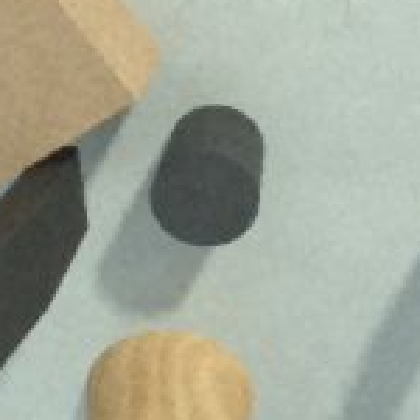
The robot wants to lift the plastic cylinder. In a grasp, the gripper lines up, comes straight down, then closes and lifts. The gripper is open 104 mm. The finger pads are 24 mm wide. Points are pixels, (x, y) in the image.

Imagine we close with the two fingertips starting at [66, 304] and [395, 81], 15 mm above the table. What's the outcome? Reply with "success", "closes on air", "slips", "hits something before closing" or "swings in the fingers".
success
